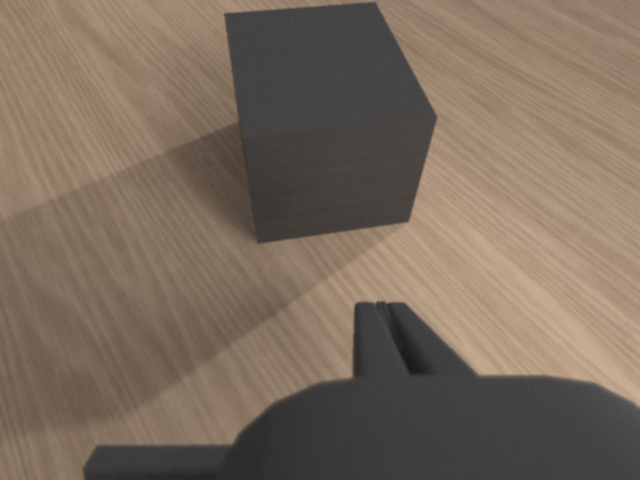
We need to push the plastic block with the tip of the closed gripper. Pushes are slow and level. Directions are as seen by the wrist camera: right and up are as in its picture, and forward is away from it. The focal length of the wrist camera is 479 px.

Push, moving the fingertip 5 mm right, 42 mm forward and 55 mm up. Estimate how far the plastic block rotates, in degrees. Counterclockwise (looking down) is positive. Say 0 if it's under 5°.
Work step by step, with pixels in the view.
The push goes from (379, 327) to (379, 163).
In the view, it goes mostly up.
The center of mass is at (318, 119). Projected to the push's height, it's at (317, 125).
The push's line passes right of the center of mass.
Pushing up, right of the center of mass, turns it counterclockwise.
Answer: 11

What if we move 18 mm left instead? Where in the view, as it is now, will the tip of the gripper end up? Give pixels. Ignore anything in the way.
(317, 327)

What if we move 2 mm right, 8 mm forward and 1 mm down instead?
(382, 325)
